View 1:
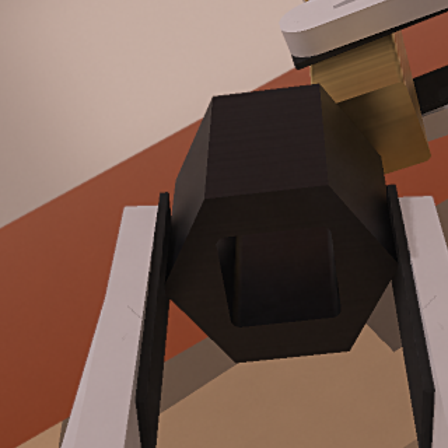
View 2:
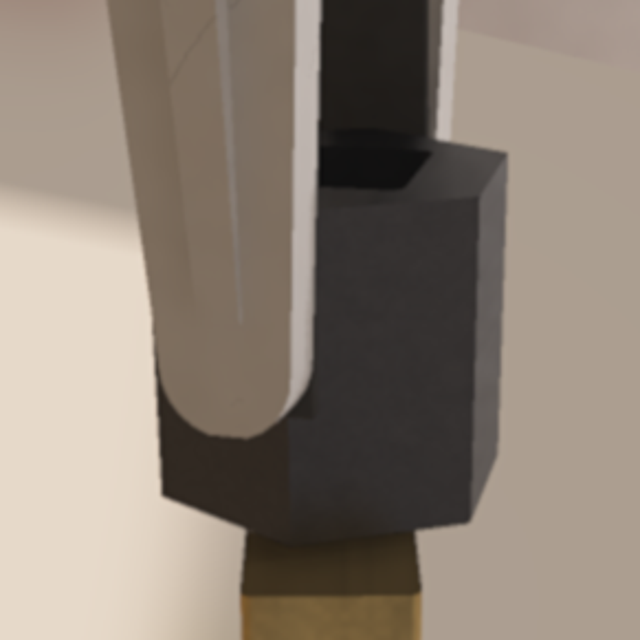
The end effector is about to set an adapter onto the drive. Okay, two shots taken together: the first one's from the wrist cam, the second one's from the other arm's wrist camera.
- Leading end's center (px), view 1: (277, 167)
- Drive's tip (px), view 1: (372, 135)
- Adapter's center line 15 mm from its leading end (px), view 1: (279, 231)
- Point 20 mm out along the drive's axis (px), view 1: (386, 221)
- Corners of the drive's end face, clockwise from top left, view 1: (311, 111), (404, 80), (432, 159), (343, 187)
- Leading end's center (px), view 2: (333, 478)
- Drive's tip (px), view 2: (330, 558)
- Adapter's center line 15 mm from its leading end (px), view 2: (332, 291)
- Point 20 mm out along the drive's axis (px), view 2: (328, 286)
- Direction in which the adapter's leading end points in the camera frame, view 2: [0.01, 0.90, 0.44]
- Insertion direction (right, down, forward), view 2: [0.01, 0.90, 0.44]
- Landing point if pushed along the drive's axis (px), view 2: (334, 486)
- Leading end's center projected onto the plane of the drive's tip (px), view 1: (277, 164)
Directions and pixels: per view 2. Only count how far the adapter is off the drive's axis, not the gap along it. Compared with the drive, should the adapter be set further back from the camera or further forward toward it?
Further forward
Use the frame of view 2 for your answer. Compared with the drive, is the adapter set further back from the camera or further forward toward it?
Further back
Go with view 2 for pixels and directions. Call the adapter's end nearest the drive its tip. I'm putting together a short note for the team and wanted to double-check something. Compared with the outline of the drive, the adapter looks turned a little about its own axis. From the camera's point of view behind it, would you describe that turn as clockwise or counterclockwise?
Clockwise
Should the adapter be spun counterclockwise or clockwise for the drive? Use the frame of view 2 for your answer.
Counterclockwise
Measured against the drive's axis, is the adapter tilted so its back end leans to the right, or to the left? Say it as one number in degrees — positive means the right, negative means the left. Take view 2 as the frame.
0
